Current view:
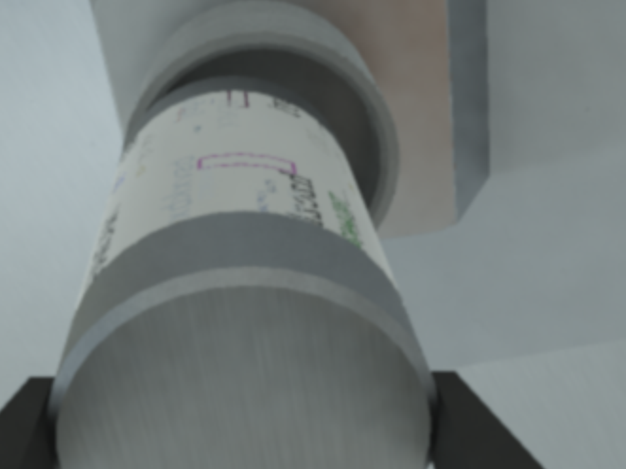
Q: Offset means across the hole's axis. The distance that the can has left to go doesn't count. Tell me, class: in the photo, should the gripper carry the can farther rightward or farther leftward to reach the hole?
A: It should carry it farther rightward.
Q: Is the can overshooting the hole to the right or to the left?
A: left
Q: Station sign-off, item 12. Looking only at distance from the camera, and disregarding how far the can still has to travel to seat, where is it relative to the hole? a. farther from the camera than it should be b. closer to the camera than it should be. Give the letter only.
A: a
